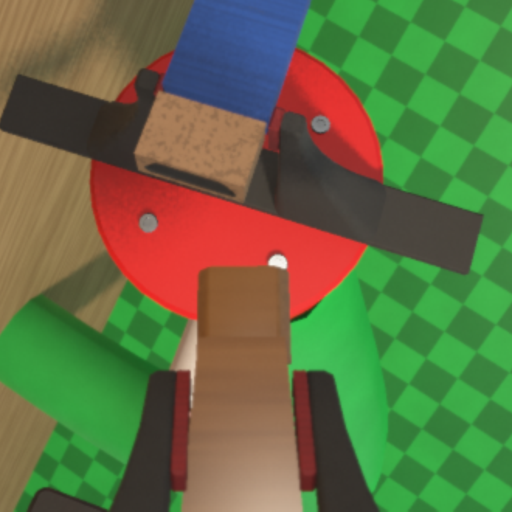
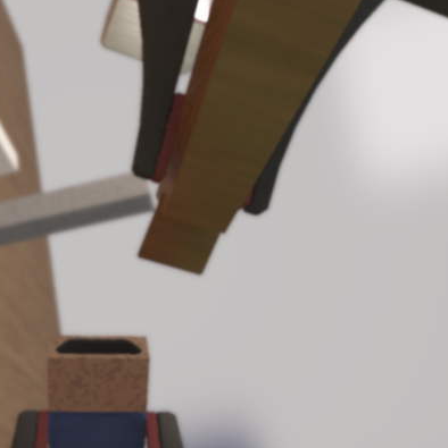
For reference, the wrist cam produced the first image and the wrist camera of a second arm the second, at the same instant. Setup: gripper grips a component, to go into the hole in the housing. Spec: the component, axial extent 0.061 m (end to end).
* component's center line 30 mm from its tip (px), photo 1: [244, 480]
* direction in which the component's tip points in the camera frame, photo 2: [-0.33, 0.88, 0.35]
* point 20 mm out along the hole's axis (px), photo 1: [149, 290]
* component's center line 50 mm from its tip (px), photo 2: [273, 14]
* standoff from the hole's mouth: 14 mm
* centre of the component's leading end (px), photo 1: [242, 268]
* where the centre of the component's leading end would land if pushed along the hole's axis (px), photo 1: [269, 185]
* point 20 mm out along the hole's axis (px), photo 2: [100, 251]
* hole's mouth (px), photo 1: [189, 178]
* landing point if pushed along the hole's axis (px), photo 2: [164, 325]

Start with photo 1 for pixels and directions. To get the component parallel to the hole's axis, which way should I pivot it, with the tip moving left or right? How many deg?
right, 18°

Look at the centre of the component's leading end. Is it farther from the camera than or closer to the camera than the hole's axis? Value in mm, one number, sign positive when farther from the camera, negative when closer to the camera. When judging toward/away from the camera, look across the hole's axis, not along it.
-10

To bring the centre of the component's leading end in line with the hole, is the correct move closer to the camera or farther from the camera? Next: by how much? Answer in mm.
farther, 10 mm
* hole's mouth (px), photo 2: [98, 346]
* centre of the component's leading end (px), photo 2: [168, 263]
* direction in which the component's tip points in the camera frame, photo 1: [0.00, -0.93, 0.38]

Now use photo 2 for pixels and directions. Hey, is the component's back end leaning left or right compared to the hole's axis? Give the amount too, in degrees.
right, 18°

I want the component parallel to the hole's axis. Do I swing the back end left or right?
left
